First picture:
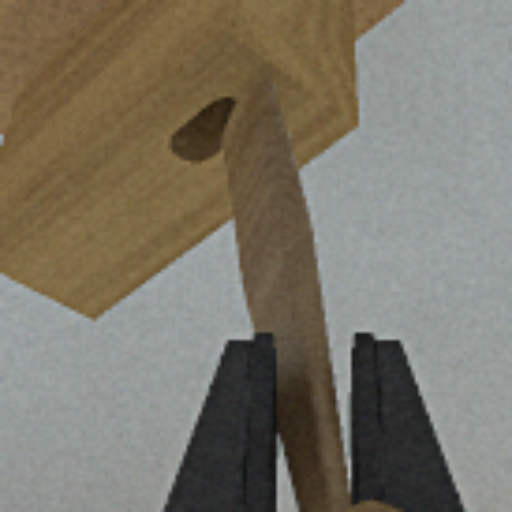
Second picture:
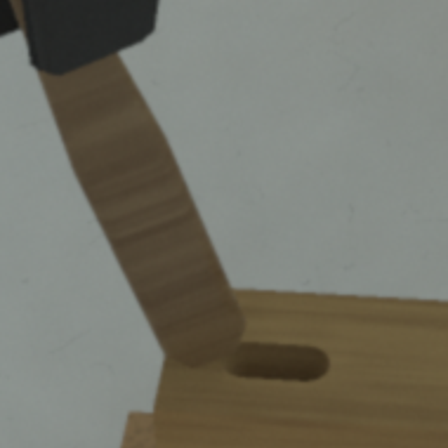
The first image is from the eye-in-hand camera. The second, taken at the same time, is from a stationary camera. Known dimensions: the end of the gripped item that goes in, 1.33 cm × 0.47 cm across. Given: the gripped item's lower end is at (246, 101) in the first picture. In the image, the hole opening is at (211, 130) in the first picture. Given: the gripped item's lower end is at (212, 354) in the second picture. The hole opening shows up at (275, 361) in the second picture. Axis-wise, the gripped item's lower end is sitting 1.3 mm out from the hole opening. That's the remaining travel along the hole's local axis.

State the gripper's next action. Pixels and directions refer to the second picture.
Tilt the gripped item's tail end 16.3° to the right, pivoting on its leading end. Roll it 17.2° clockwise, as seen from its tail end. Move the gripped item 9 mm to the right. Then push it straight in.

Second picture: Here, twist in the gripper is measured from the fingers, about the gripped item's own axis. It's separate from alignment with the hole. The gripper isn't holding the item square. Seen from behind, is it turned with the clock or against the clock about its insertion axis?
It's turned with the clock.

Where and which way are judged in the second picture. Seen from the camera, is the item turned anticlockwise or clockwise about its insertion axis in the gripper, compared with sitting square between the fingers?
Clockwise
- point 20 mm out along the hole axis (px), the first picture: (200, 228)
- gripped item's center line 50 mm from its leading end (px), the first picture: (288, 317)
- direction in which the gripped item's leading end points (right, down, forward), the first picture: [-0.15, -0.45, 0.88]
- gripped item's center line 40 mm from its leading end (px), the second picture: (118, 151)
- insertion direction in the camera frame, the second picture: [0.03, 0.74, 0.68]
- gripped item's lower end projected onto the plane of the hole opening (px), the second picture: (212, 360)
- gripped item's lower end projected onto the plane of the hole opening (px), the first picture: (247, 96)

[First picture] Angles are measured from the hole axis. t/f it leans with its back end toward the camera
true
